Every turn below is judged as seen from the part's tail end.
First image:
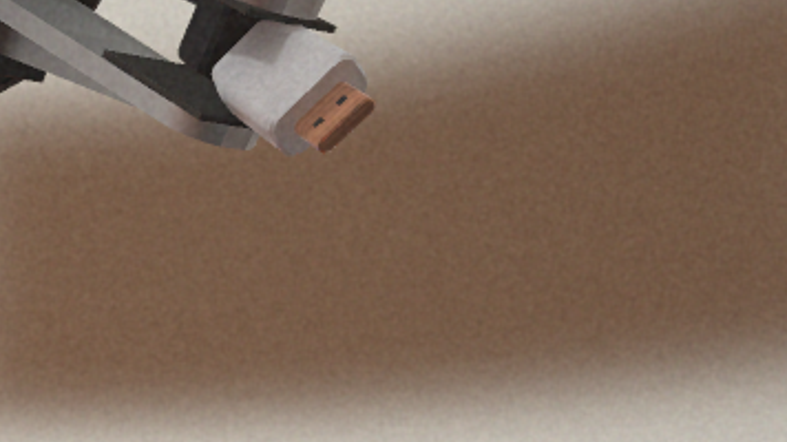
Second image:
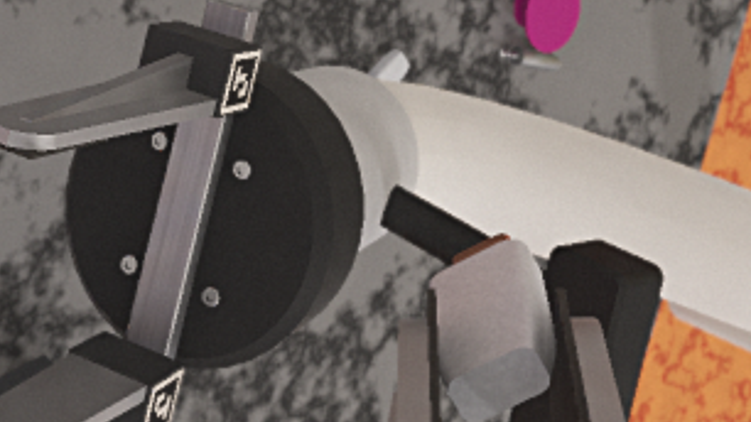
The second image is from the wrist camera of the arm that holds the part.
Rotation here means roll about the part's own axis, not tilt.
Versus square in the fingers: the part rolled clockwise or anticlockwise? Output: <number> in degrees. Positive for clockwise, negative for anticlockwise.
-28
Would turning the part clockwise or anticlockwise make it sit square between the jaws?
clockwise
